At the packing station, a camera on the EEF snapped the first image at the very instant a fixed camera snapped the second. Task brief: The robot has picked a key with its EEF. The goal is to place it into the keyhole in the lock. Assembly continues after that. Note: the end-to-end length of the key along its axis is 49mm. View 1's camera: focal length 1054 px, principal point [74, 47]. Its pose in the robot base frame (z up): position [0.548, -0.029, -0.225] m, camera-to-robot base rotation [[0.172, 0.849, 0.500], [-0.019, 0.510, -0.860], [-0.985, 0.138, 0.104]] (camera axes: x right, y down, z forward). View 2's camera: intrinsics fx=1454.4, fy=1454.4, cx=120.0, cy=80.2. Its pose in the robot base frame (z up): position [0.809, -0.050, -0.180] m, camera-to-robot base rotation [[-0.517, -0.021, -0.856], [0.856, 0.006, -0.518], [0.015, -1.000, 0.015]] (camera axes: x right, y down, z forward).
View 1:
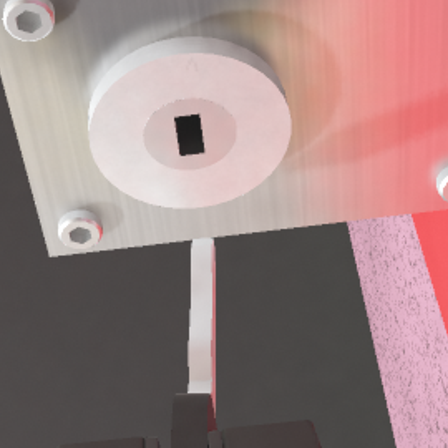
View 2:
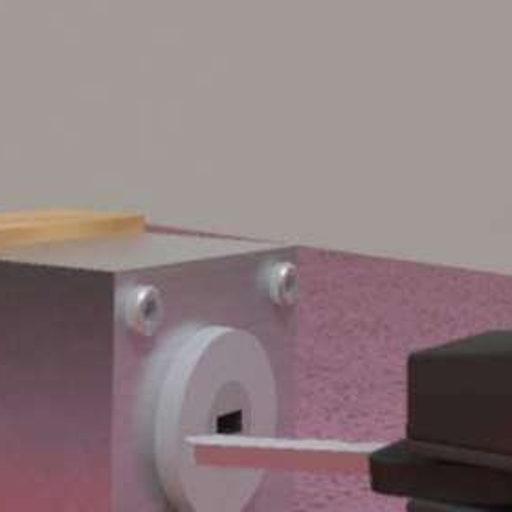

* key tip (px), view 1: [203, 243]
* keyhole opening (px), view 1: [189, 135]
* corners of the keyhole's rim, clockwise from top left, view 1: [173, 116], [199, 113], [205, 152], [179, 156]
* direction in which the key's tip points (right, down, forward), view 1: [0.11, -0.59, 0.80]
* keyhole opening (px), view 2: [229, 424]
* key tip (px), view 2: [187, 448]
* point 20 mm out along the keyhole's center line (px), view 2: [360, 446]
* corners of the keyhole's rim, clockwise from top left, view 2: [216, 416], [241, 408], [241, 432], [216, 440]
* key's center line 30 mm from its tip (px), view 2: [403, 459]
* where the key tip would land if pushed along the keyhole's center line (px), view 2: [164, 444]
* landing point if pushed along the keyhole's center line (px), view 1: [201, 223]
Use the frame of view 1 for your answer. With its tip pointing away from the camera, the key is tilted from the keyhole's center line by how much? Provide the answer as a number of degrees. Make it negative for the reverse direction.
-0.1
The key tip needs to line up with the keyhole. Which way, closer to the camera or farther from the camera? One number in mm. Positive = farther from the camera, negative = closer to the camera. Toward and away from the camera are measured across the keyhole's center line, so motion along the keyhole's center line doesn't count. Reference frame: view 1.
-16.1
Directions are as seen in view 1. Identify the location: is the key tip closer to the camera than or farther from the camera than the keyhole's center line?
farther
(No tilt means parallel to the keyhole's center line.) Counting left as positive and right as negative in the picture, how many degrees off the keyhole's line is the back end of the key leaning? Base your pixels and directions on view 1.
6.1°
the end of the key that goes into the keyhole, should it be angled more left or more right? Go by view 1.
left
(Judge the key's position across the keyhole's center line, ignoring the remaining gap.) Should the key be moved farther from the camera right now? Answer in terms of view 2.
Yes
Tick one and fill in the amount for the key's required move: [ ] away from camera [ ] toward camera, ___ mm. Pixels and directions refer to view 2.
Away from camera, 15.6 mm
